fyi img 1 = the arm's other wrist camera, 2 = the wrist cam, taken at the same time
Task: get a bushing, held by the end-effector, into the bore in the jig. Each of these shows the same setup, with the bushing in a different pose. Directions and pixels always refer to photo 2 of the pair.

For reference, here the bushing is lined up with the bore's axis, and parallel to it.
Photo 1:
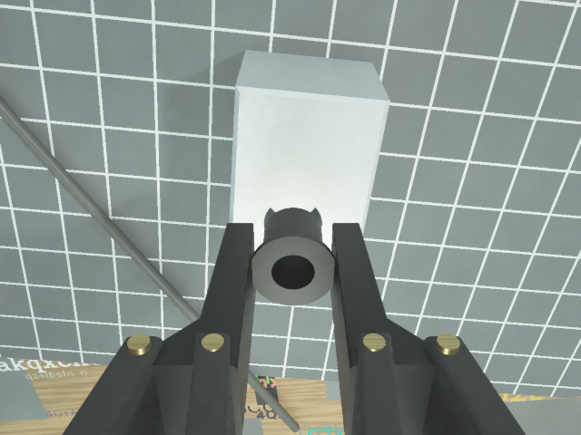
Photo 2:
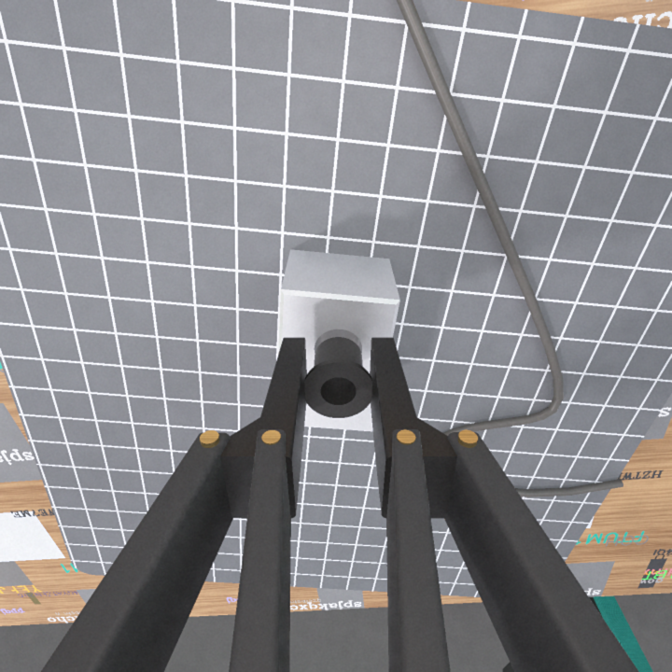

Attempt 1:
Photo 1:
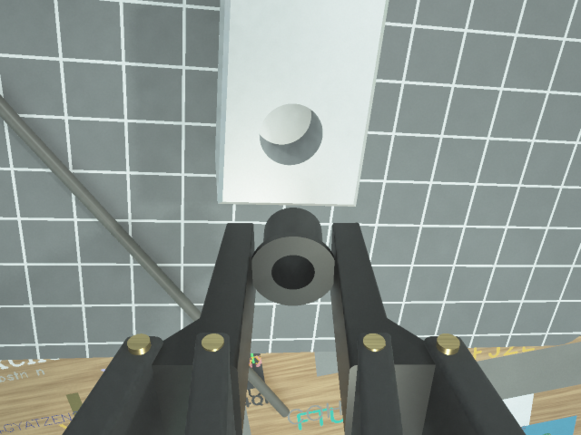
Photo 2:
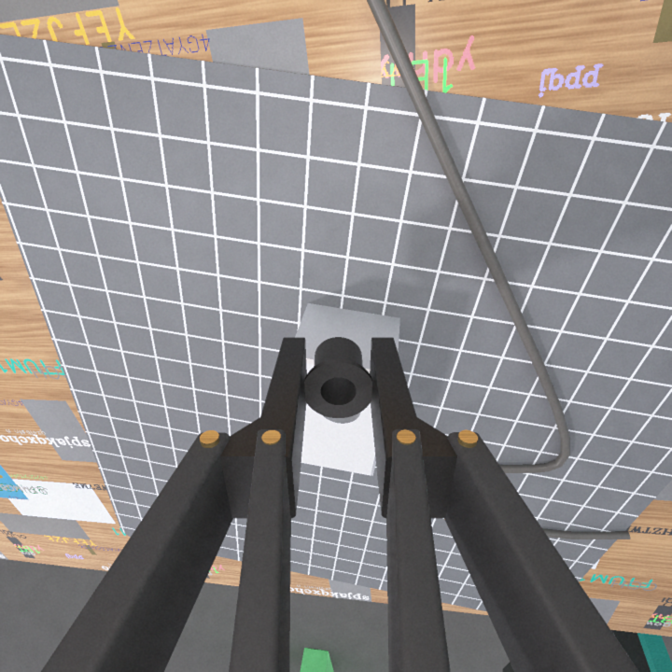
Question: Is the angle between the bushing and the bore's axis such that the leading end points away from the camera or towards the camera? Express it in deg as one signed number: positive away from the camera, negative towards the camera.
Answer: 6
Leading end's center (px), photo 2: (338, 356)
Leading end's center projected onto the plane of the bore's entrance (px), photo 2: (339, 352)

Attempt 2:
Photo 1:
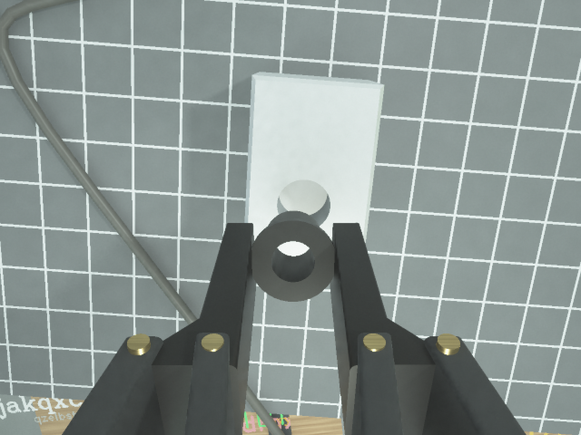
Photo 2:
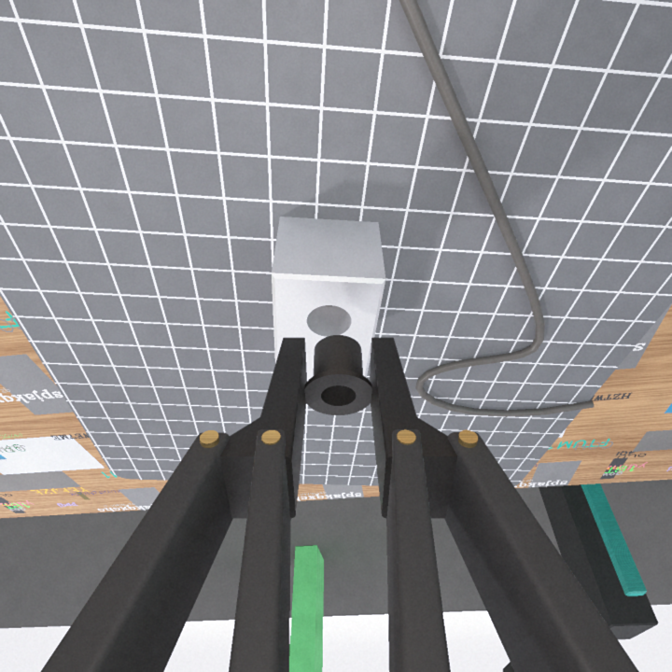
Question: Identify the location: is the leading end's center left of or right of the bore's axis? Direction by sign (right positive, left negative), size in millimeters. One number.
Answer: 3.4
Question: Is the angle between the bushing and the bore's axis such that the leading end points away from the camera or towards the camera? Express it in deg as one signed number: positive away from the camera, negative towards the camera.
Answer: 0
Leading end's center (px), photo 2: (337, 351)
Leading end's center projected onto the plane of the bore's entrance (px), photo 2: (337, 313)

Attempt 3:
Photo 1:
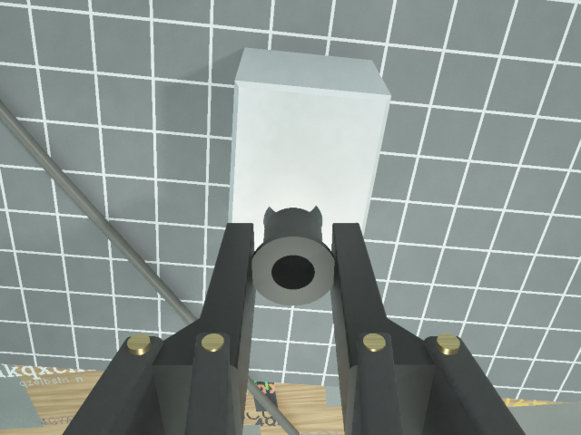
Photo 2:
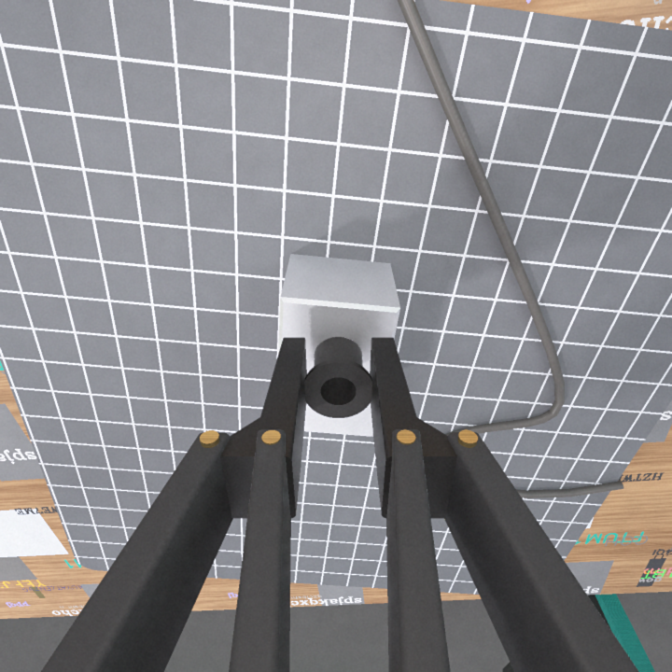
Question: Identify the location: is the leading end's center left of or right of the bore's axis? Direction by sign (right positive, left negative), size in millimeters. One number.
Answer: 0.0
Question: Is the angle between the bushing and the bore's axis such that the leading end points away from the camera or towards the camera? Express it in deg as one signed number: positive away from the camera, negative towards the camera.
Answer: 1
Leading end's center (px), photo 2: (338, 356)
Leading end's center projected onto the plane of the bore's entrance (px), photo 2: (338, 352)

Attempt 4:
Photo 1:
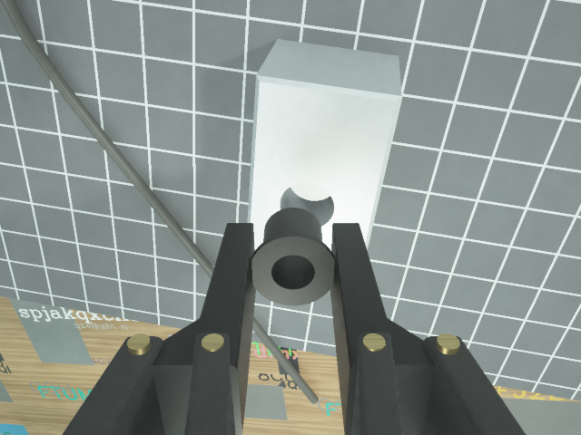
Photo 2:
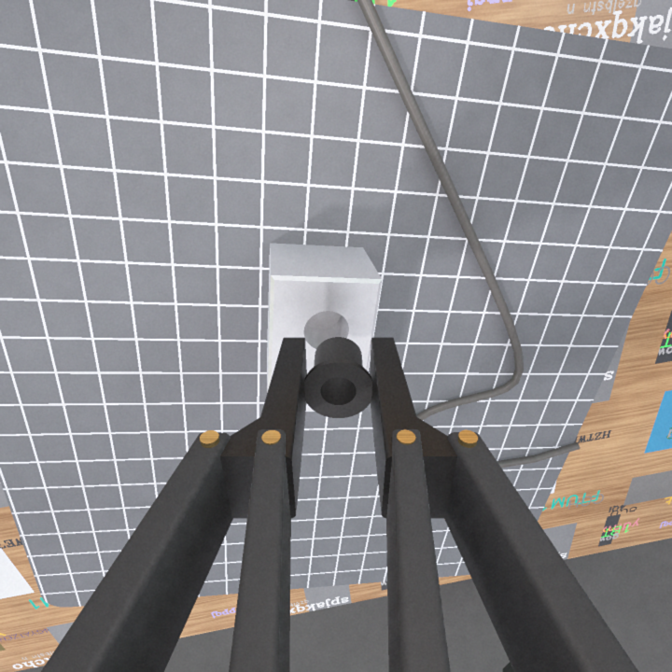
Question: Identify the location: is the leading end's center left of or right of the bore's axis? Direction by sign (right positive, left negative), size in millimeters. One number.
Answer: 1.9
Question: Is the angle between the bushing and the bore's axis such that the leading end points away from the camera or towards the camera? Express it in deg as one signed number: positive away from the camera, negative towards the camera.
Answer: -1
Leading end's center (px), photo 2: (338, 356)
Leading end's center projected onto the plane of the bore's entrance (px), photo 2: (332, 334)

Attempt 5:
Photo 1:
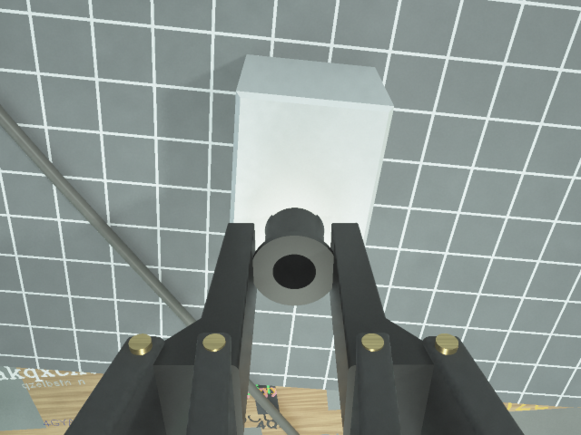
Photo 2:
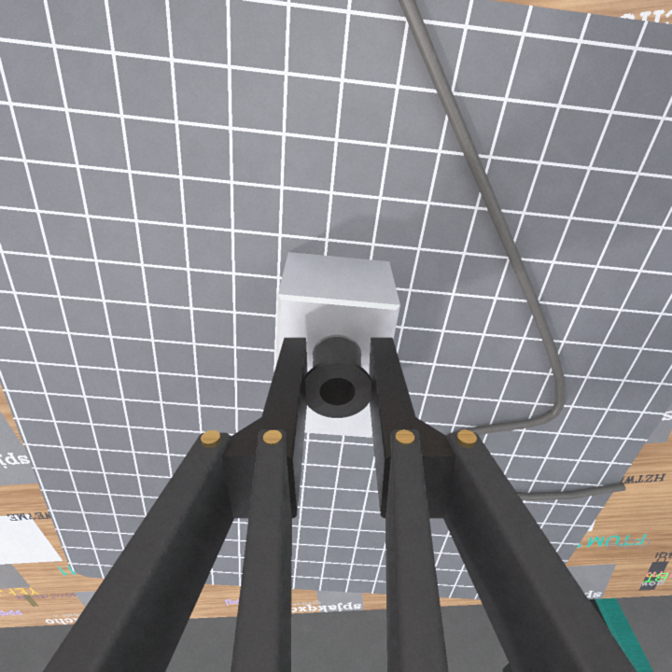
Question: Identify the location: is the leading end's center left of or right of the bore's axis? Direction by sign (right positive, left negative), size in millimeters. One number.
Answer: 0.0
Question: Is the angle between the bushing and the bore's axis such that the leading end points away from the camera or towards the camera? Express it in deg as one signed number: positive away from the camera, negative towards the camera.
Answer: 0
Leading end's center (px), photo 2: (336, 356)
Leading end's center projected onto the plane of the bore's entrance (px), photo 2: (336, 355)
